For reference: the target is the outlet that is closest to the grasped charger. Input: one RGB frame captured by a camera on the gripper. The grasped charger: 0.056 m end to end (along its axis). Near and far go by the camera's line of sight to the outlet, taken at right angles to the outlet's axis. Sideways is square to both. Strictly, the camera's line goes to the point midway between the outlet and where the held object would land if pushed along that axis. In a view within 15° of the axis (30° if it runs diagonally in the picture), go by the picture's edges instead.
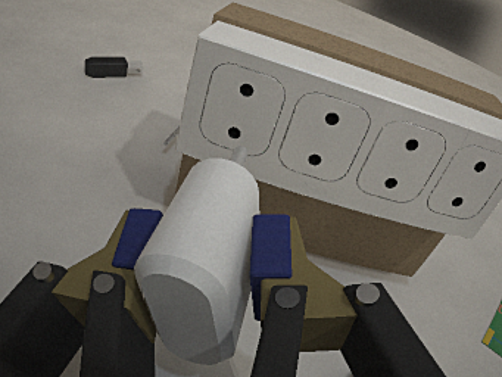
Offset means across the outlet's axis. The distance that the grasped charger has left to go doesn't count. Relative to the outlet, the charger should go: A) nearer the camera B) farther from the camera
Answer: A
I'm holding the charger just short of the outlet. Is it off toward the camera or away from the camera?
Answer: It's off away from the camera.
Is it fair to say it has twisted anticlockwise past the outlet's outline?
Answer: Yes
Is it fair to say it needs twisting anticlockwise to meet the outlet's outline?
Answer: No
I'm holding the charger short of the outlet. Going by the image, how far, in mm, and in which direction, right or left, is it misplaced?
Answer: 9.8 mm, right
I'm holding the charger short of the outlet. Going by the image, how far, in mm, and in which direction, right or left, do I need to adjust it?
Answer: 9.8 mm, left
